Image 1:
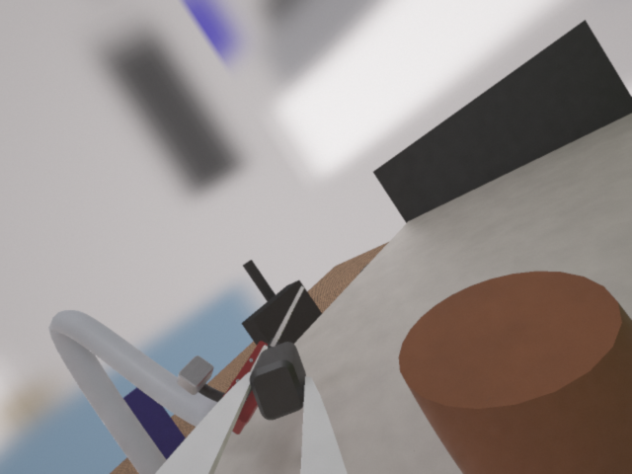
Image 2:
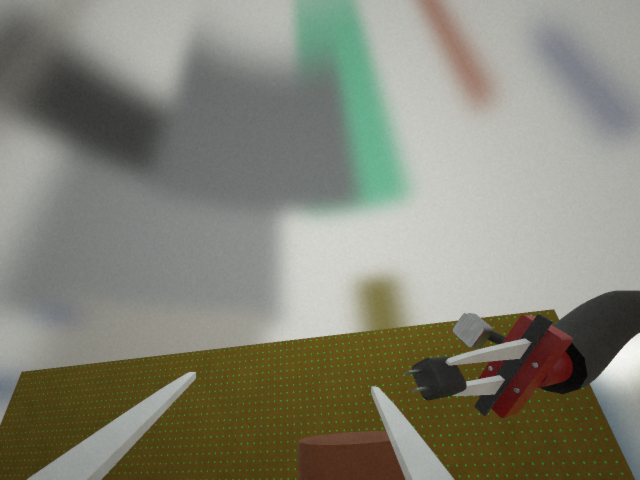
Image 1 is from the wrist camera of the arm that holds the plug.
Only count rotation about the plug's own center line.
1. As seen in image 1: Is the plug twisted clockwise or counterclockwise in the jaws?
Counterclockwise
